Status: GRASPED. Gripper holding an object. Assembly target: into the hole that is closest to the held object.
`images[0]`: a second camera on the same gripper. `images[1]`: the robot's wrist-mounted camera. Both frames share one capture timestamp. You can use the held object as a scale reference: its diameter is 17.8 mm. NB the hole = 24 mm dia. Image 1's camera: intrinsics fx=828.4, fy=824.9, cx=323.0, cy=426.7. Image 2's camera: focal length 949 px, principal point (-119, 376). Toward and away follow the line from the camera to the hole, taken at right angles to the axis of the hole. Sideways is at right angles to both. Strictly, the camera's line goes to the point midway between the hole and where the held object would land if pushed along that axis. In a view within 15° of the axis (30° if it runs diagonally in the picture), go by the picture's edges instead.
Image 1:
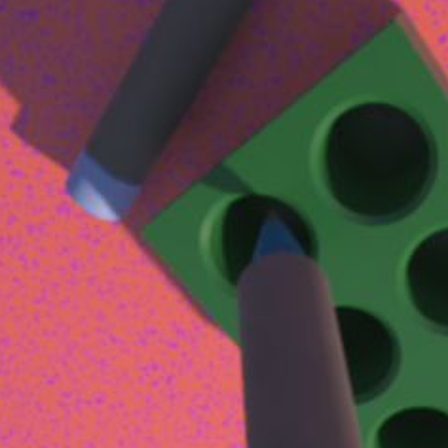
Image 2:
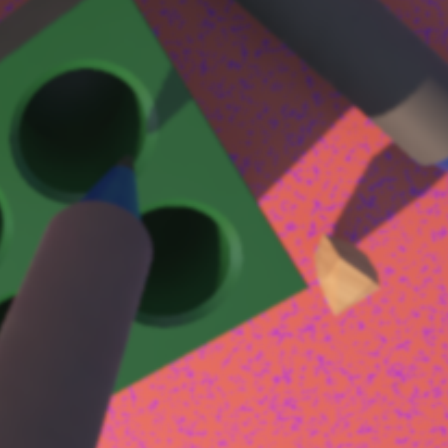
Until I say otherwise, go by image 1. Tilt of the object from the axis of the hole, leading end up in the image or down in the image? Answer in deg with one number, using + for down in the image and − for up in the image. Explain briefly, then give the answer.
Leading end at (272, 213)
50 mm back along its center line: (290, 352)
If it were straight, that would be at (221, 289)
The difference has a component of 66.6 px down in the image
At about 5.47 px/mm, that's 66.6 / 5.47 = 12.2 mm
Its tail end leans asin(12.2 / 50) = 14° that way, so its leading end points up in the image
=> -14

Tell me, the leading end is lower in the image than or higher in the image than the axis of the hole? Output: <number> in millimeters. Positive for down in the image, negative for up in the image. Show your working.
Leading end at (272, 213), hole at (259, 248)
Gap along the axis ≈ 2.3 mm
Pushed straight in, it lands at (273, 211)
Its miss has a component of 38.2 px up in the image
Scale that way ≈ 4.4 px/mm
Offset = 38.2 / 4.4 = 8.7 mm
=> -8.7

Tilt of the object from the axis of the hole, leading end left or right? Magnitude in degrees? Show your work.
Leading end at (272, 213)
50 mm back along its center line: (290, 352)
If it were straight, that would be at (221, 289)
The difference has a component of 63.9 px right
At about 5.77 px/mm, that's 63.9 / 5.77 = 11.1 mm
Its tail end leans asin(11.1 / 50) = 13° that way, so its leading end points left
=> Left, 13°

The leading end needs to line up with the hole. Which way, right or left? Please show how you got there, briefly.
Leading end at (272, 213), hole at (259, 248)
Gap along the axis ≈ 2.3 mm
Pushed straight in, it lands at (273, 211)
Its miss has a component of 16.2 px right
Scale that way ≈ 4.4 px/mm
Offset = 16.2 / 4.4 = 3.7 mm
=> Left
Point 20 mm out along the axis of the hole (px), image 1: (241, 276)
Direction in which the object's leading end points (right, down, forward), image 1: [-0.11, -0.68, 0.73]
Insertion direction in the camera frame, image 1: [0.12, -0.48, 0.87]
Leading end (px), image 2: (128, 159)
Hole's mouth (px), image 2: (82, 135)
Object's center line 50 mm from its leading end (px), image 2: (71, 316)
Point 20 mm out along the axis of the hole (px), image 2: (90, 165)
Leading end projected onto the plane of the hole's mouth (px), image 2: (127, 156)
